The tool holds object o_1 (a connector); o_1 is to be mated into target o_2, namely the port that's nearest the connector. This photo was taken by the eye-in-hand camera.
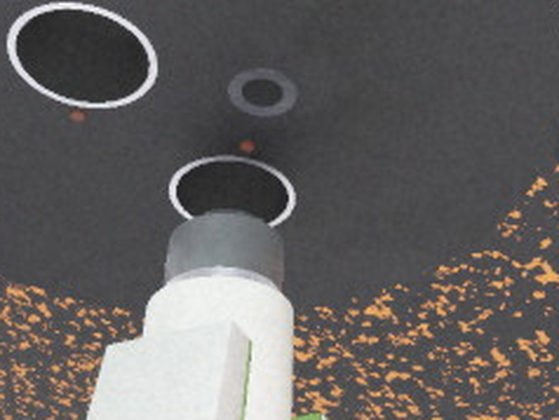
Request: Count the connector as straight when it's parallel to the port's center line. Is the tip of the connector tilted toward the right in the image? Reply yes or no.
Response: no

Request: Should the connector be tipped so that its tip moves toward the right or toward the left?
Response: Its tip should move toward the right.
